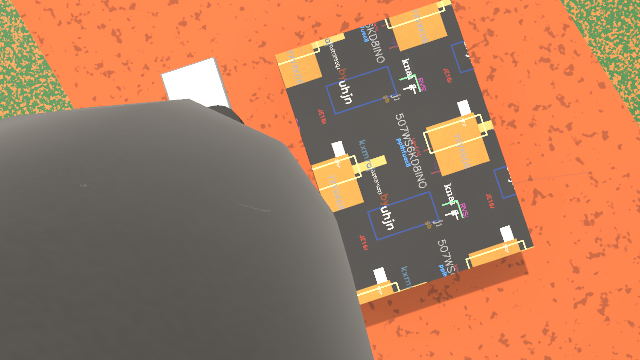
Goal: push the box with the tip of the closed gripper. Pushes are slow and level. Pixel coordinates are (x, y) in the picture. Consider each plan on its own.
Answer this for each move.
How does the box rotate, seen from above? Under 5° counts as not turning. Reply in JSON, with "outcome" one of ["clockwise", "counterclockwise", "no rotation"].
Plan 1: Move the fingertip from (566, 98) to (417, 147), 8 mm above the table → {"outcome": "no rotation"}
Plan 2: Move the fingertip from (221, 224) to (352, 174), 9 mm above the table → {"outcome": "no rotation"}
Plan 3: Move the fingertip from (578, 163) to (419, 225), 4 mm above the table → {"outcome": "clockwise"}
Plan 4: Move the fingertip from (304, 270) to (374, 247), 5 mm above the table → {"outcome": "counterclockwise"}
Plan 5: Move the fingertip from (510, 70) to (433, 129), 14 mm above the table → {"outcome": "no rotation"}
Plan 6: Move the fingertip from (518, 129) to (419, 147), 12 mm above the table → {"outcome": "no rotation"}
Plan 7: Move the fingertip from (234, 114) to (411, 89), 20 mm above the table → {"outcome": "clockwise"}
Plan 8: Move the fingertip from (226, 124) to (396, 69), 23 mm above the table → {"outcome": "clockwise"}
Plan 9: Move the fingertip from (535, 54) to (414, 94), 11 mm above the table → {"outcome": "counterclockwise"}
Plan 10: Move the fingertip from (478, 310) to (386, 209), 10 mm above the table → {"outcome": "clockwise"}
